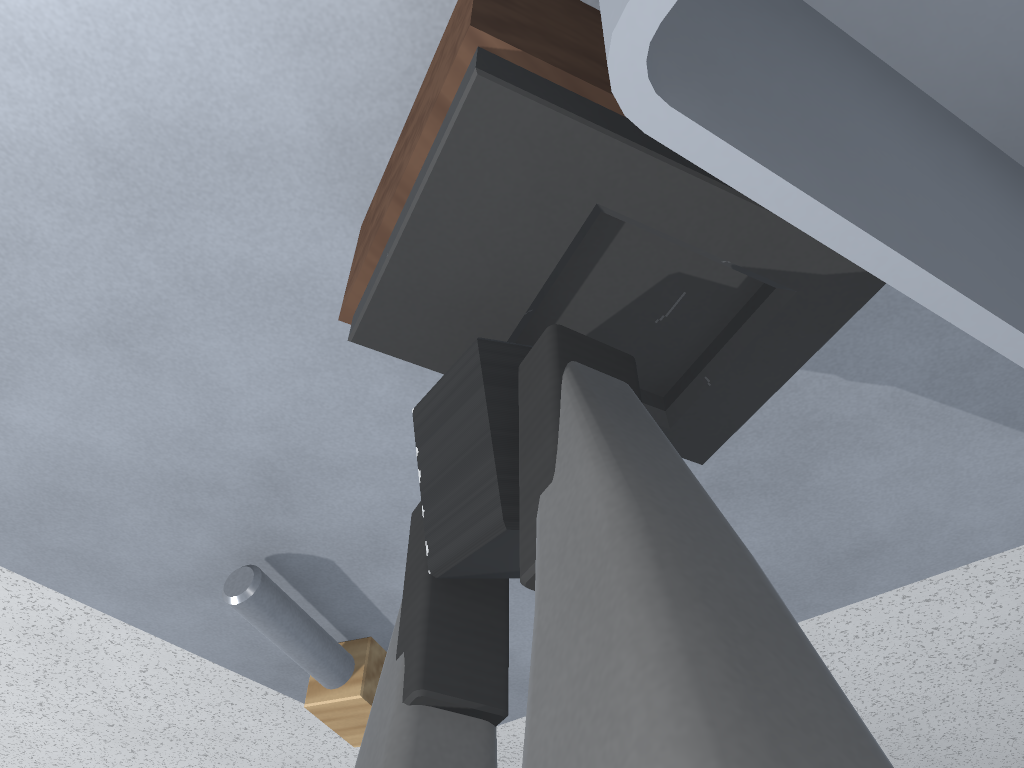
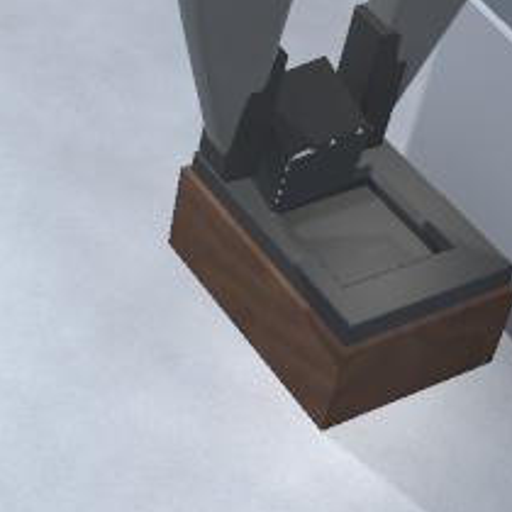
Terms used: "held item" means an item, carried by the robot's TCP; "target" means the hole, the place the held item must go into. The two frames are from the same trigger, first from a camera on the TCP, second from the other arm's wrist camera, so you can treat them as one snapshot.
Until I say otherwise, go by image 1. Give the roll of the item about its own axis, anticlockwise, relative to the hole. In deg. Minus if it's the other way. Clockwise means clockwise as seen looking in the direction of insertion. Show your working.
Across its leading end, its midline runs from (446, 372) to (563, 388)
Matched to the hole, that would run from (445, 373) to (564, 386)
So it's rolled about 3° clockwise
So: -3
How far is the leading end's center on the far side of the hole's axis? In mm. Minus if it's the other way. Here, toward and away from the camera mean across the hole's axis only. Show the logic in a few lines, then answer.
Image 1: leading end at (507, 380), hole at (637, 329)
Image 2: leading end at (289, 164), hole at (358, 223)
Let g be the gap along the axis, d the offset away from image 1's camera, and s the offset to the right in image 1
s ≈ -17.6 mm
In image 1 it looks 4.3 mm out along the axis: 0.67 g + 0.74 d + 0.08 s = 4.3
In image 2 it looks 8.3 mm out along the axis: 0.76 g - 0.63 d - 0.14 s = 8.3
Solving: g = 8.0 mm, d = 0.4 mm
So: +0.4
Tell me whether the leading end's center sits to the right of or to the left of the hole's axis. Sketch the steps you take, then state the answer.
Leading end at (507, 380), hole at (637, 329)
Gap along the axis ≈ 8.1 mm
Pushed straight in, it lands at (508, 339)
Its miss has a component of 129.2 px to the left
Scale that way ≈ 7.35 px/mm
Offset = 129.2 / 7.35 = 17.6 mm
So: Left
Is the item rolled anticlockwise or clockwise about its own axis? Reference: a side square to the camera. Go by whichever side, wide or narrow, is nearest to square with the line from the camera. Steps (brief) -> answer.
Across its leading end, its midline runs from (446, 372) to (563, 388)
Square to the camera, that would run from (440, 391) to (573, 370)
So it's rolled about 33° clockwise
So: Clockwise
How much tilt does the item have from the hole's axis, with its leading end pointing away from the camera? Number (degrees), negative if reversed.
-19
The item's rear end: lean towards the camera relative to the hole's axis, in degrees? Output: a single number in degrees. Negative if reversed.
-19
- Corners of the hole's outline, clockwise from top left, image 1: (601, 219), (778, 296), (666, 419), (507, 361)
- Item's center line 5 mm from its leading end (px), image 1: (512, 414)
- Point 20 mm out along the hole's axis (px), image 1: (651, 440)
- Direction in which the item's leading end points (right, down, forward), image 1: [-0.14, -0.89, 0.44]
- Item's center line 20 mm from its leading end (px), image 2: (305, 115)
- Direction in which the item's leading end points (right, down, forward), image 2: [-0.05, 0.48, 0.88]
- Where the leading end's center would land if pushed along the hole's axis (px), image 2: (283, 192)
